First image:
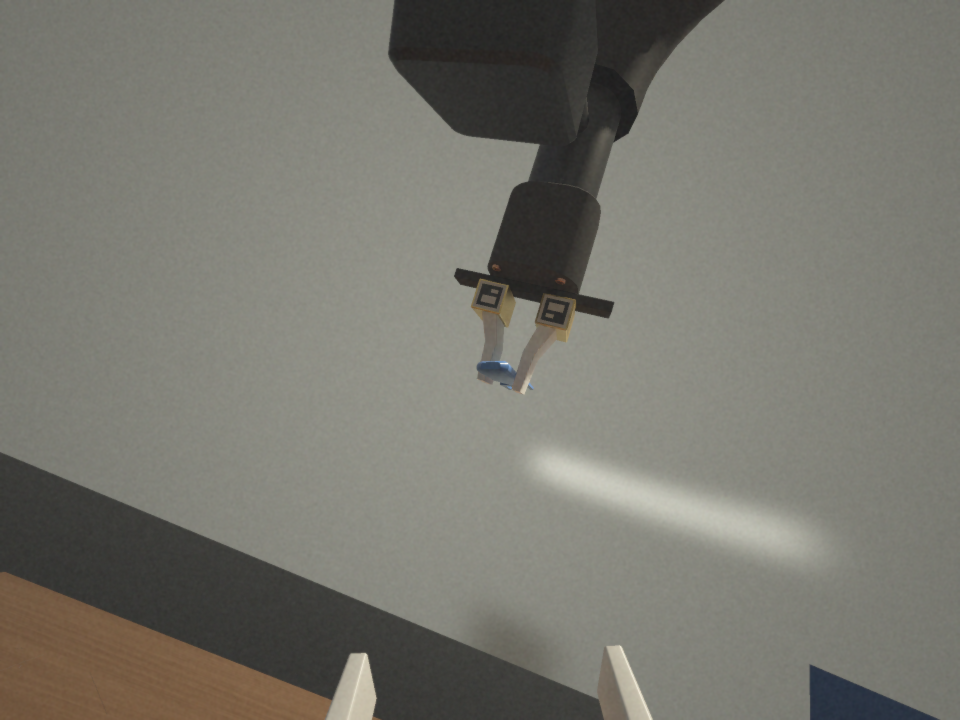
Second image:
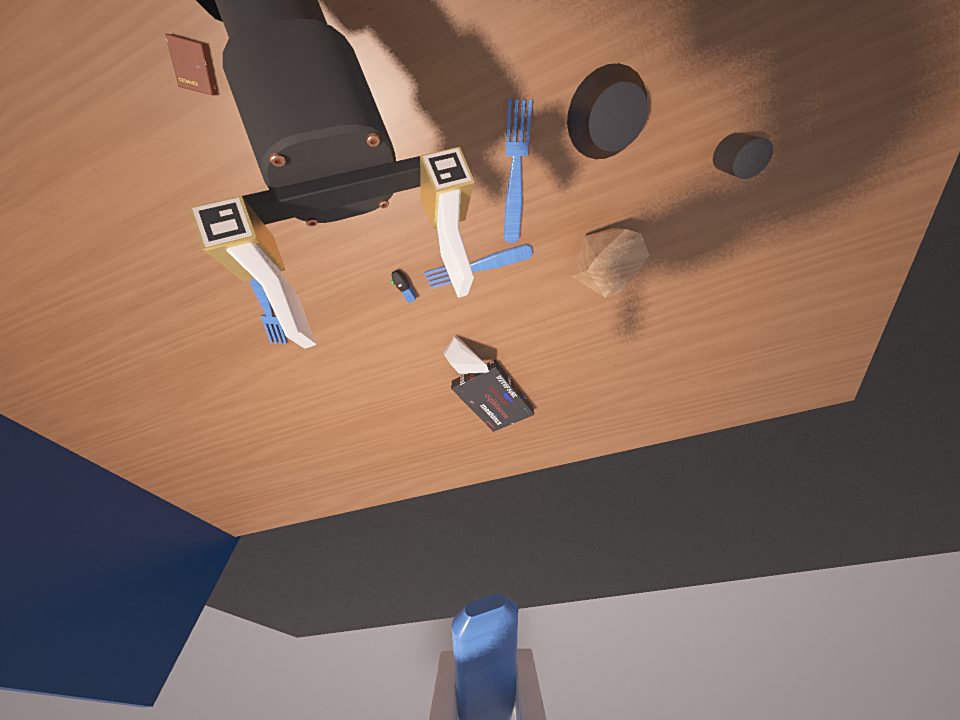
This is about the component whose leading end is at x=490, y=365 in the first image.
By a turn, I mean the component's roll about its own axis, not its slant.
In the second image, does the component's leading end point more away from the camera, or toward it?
Toward

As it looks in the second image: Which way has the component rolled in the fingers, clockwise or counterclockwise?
Counterclockwise
